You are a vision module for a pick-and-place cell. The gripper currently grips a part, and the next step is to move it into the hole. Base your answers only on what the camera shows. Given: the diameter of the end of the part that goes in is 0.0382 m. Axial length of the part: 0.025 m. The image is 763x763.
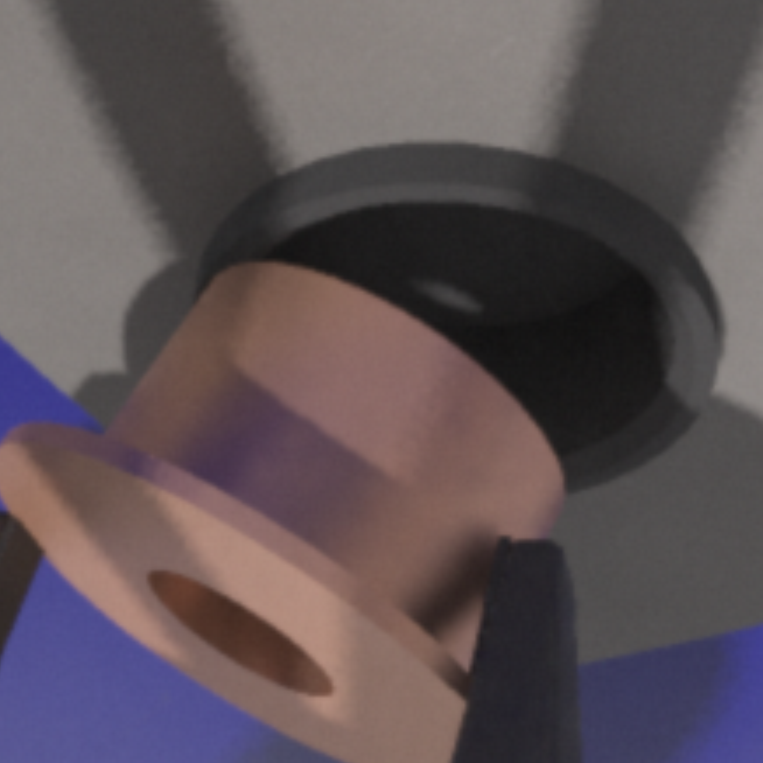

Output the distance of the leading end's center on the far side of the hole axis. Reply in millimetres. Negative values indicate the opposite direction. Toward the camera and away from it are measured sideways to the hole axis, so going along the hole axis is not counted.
-4
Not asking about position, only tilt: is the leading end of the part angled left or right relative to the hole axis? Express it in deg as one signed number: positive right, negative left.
25
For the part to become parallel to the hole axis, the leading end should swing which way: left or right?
left
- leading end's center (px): [379, 407]
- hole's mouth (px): [452, 365]
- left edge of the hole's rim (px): [231, 344]
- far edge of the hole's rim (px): [440, 484]
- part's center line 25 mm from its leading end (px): [240, 634]
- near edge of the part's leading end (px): [372, 295]
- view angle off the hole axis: 54°
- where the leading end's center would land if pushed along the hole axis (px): [386, 332]
